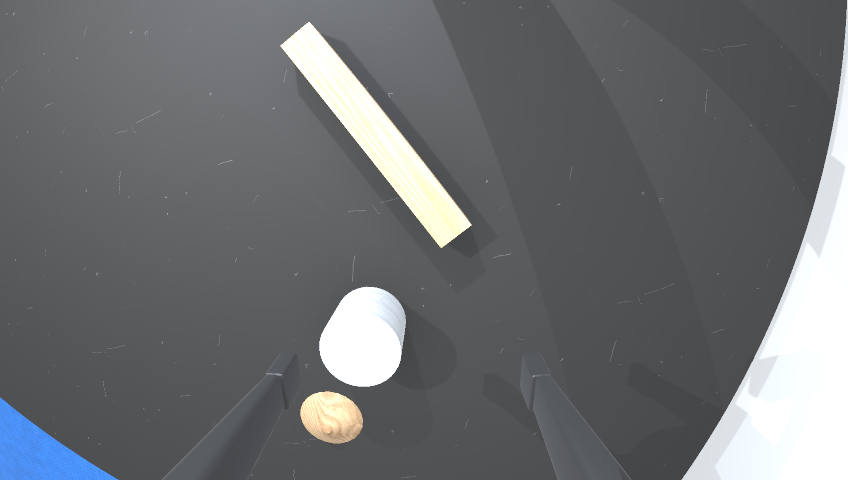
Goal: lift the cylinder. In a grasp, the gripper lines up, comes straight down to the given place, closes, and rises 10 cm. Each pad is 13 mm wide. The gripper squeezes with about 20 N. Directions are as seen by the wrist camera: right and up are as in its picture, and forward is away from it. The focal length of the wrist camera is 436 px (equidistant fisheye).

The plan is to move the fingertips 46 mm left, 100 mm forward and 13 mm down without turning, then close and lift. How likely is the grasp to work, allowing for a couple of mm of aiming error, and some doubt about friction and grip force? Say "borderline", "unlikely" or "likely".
likely

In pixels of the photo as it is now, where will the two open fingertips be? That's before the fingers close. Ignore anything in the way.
(276, 342) and (415, 345)

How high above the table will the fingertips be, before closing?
43 mm
